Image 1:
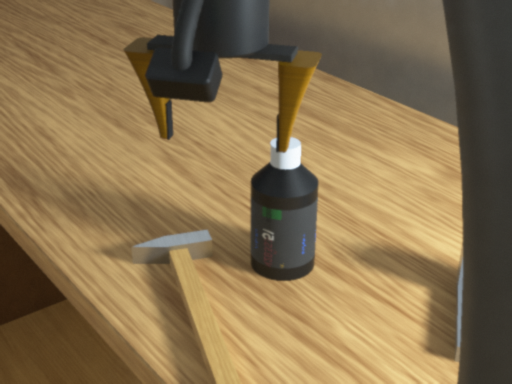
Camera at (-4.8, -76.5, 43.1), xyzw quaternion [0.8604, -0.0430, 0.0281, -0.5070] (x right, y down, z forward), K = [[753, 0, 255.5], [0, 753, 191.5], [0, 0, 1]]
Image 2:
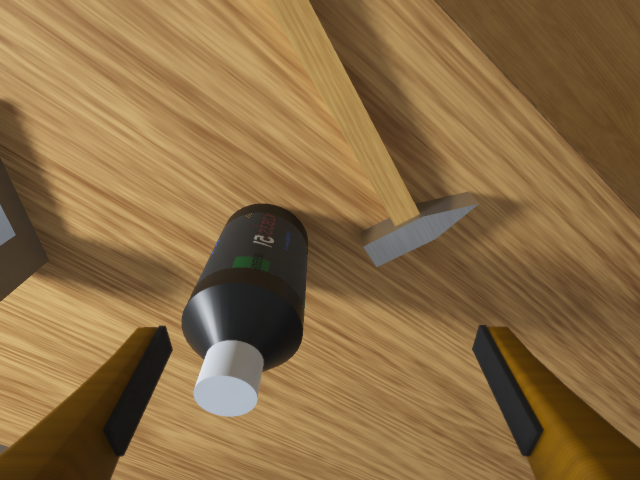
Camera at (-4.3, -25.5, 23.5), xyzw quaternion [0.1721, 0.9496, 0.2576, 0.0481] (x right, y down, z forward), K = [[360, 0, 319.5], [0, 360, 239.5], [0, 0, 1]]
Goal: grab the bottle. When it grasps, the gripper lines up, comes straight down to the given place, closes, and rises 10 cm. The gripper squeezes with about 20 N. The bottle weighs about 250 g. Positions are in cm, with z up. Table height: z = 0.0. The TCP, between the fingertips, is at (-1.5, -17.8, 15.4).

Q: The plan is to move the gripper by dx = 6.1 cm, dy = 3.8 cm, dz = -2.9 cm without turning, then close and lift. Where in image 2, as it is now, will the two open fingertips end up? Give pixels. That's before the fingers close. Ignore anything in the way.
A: (125, 380) and (330, 380)

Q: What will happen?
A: It's held firmly, and lifts cleanly.

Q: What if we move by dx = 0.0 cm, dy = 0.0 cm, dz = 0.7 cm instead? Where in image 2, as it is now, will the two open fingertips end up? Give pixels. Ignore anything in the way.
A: (161, 354) and (483, 353)

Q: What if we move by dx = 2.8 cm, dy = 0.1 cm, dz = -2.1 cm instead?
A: (129, 316) and (380, 315)

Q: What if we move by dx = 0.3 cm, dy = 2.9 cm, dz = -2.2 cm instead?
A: (221, 348) and (457, 347)

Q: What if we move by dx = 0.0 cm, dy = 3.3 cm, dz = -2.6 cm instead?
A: (235, 343) and (463, 343)
